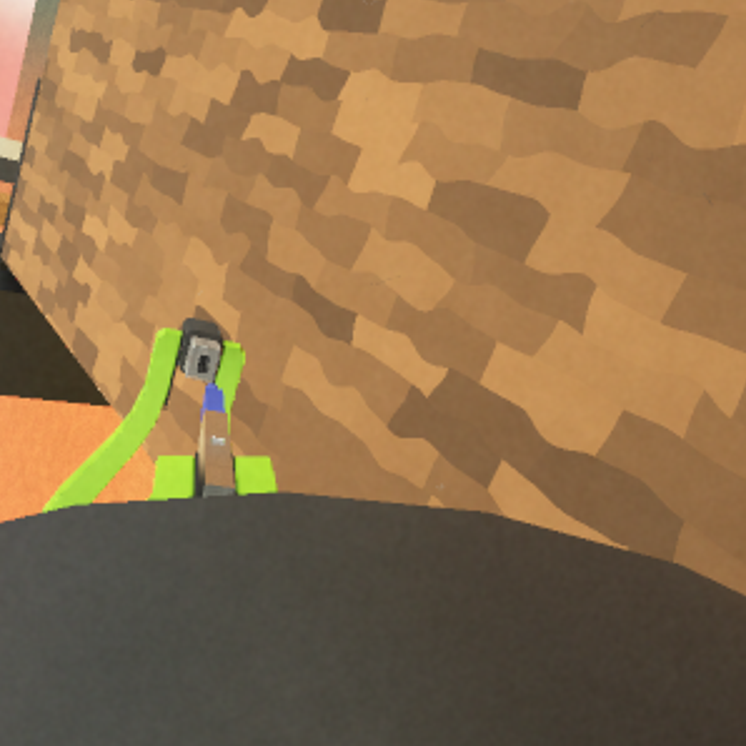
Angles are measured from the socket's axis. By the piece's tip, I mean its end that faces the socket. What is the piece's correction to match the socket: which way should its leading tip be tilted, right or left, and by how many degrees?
Left, 3 degrees
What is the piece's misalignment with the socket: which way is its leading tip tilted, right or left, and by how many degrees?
Right, 3 degrees
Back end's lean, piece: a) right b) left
b
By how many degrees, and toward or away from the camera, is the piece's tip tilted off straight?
2 degrees, away from the camera.
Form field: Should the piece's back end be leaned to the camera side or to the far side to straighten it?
The back end should be leaned 2° to the far side.
